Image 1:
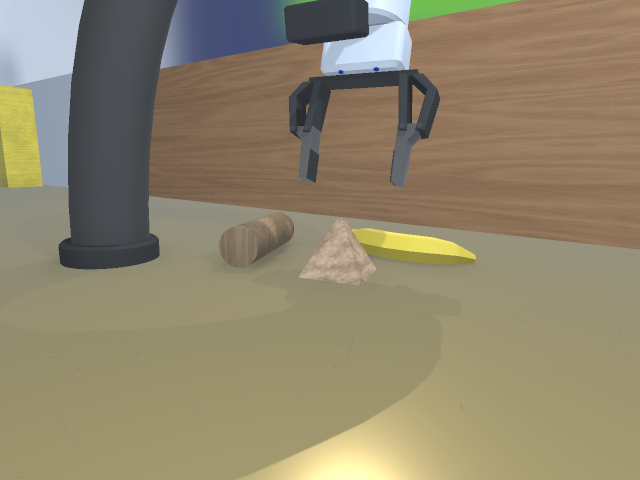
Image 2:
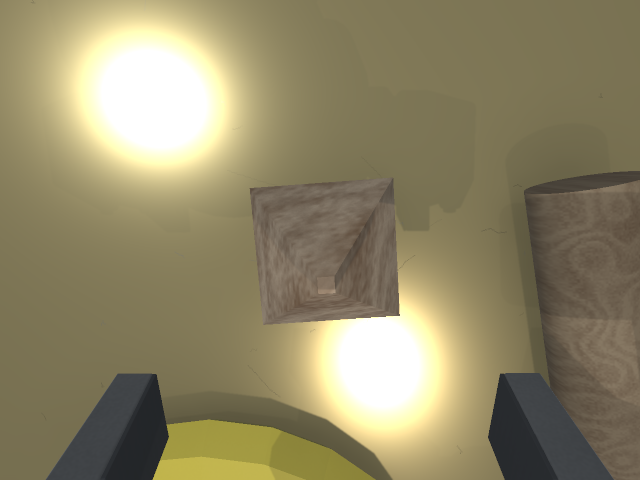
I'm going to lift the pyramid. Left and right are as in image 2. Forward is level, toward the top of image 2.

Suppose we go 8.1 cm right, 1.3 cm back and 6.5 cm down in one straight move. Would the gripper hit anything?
Yes
